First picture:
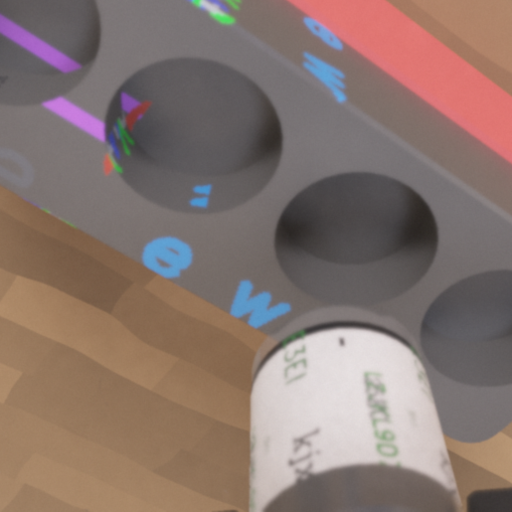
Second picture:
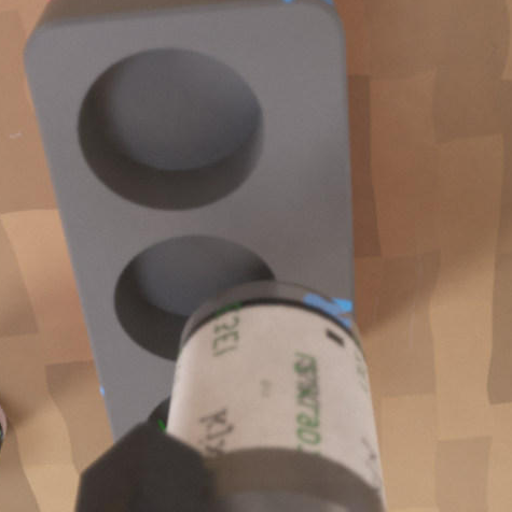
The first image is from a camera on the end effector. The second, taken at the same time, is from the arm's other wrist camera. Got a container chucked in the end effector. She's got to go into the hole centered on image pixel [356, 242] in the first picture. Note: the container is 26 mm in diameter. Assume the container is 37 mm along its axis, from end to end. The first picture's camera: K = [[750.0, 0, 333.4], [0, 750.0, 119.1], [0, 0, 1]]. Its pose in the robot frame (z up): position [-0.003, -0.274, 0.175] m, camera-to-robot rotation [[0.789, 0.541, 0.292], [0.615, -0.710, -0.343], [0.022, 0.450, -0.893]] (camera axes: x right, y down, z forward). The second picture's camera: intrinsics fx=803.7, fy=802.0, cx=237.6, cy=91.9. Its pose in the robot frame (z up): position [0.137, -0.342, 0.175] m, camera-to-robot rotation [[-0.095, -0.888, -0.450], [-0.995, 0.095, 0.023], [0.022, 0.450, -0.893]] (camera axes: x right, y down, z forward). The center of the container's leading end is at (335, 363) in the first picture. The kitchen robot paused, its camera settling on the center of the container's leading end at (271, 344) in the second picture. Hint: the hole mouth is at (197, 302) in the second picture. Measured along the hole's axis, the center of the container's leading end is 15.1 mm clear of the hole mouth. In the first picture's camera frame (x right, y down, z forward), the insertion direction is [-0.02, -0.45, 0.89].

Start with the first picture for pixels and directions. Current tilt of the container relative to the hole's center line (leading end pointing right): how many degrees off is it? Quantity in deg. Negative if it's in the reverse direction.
-4

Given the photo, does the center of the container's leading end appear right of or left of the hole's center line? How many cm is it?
Left, 0.4 cm

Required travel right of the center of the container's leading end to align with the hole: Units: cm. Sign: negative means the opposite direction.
0.4

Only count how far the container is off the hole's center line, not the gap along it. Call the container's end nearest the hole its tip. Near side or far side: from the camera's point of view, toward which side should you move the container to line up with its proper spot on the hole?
Near side

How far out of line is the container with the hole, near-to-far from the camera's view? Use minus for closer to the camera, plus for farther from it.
+12 mm
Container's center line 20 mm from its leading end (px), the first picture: (349, 473)
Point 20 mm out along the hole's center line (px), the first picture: (363, 326)
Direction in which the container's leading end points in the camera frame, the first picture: [-0.09, -0.43, 0.90]
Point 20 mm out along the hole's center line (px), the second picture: (194, 399)
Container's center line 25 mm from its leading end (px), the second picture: (271, 496)
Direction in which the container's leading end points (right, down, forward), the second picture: [0.04, -0.42, 0.91]
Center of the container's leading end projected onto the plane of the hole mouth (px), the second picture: (265, 276)
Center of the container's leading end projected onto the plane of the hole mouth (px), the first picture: (333, 298)
